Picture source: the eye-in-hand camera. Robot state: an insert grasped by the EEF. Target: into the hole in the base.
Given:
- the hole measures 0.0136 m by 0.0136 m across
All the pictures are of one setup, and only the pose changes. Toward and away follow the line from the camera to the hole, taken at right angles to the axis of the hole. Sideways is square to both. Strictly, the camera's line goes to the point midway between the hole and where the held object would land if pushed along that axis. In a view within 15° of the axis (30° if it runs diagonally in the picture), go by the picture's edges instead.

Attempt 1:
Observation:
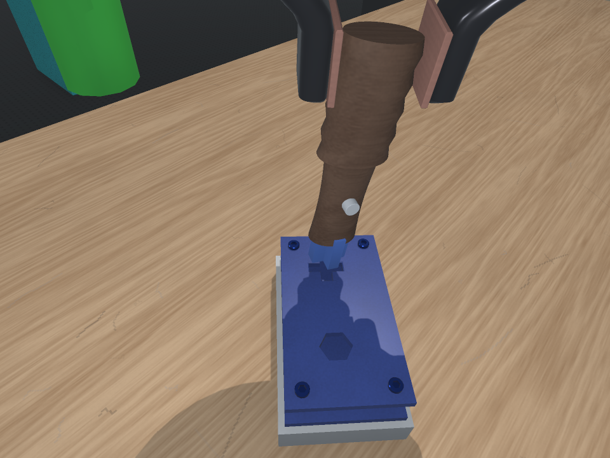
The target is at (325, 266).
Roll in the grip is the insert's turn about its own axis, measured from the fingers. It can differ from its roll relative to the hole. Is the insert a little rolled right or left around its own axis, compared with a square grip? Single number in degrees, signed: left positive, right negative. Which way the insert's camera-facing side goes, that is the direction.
-16.4
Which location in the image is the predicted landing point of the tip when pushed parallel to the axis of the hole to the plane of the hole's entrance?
(324, 270)
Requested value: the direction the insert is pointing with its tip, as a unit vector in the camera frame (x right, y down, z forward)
[-0.13, 0.70, 0.70]
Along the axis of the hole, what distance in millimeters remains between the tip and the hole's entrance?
8.9 mm

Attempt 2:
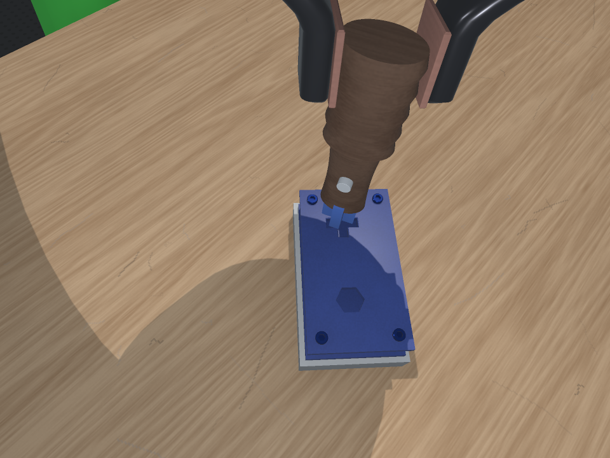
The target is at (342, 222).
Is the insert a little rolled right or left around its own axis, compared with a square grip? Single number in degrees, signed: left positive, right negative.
22.9
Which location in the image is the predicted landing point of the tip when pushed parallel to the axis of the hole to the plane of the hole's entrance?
(335, 224)
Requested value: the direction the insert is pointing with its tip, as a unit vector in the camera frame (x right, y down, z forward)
[-0.06, 0.46, 0.89]
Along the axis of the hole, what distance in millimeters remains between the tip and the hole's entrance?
8.8 mm

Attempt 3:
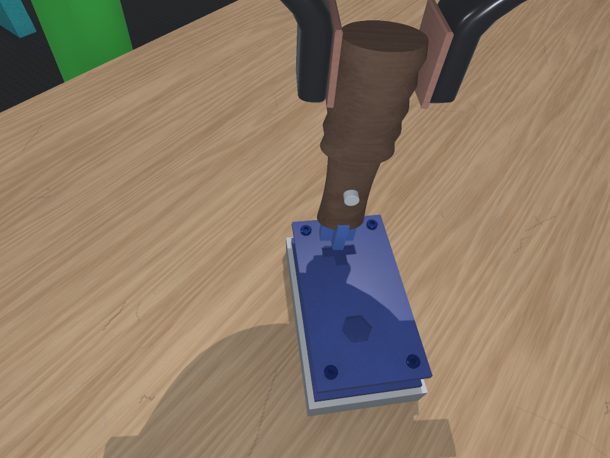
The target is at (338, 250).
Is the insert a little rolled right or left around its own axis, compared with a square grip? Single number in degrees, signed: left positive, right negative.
0.0
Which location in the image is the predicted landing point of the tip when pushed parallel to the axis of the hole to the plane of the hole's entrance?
(333, 251)
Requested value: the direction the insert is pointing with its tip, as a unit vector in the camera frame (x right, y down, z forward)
[-0.08, 0.59, 0.80]
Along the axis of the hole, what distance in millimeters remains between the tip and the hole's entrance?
10.4 mm

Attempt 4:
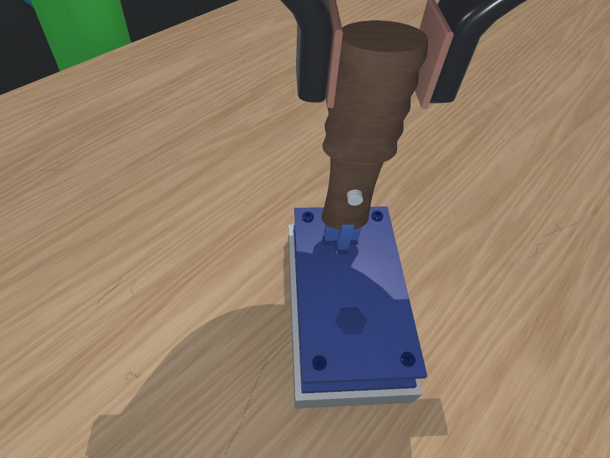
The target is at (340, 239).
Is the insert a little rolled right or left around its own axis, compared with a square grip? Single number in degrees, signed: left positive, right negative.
0.0
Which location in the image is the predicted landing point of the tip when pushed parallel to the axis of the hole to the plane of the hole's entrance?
(340, 239)
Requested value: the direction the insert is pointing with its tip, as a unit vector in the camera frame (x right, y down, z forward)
[-0.05, 0.59, 0.80]
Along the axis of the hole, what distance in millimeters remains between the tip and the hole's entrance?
2.4 mm

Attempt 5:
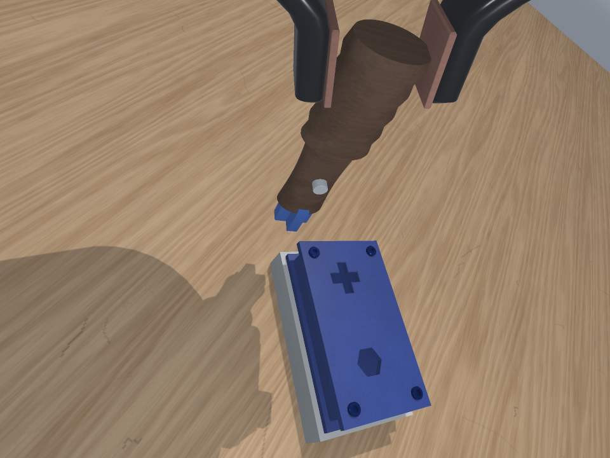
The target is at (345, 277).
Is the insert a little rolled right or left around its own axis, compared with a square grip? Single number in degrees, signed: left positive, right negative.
-2.7
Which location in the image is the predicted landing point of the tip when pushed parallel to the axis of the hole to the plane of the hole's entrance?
(282, 226)
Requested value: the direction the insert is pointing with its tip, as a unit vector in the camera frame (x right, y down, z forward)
[-0.33, 0.48, 0.81]
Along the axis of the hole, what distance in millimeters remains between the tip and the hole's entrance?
7.6 mm

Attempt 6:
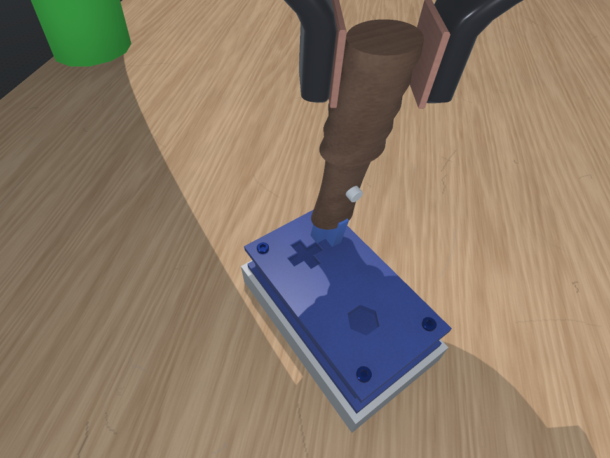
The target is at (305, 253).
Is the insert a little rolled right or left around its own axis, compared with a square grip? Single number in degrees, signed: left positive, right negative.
-30.9
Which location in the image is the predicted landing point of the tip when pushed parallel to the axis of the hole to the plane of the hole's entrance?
(326, 237)
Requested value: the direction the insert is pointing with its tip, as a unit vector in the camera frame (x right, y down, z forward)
[-0.12, 0.57, 0.81]
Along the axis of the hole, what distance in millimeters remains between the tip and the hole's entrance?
2.9 mm

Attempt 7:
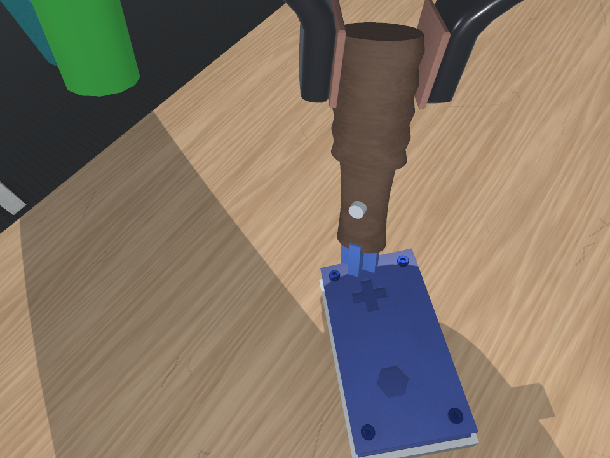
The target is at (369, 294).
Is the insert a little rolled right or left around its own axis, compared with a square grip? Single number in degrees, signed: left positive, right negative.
29.4
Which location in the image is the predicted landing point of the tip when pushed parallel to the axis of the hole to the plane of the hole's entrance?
(361, 286)
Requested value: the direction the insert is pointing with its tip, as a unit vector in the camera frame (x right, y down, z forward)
[0.03, 0.74, 0.67]
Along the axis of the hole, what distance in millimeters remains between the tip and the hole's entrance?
19.3 mm
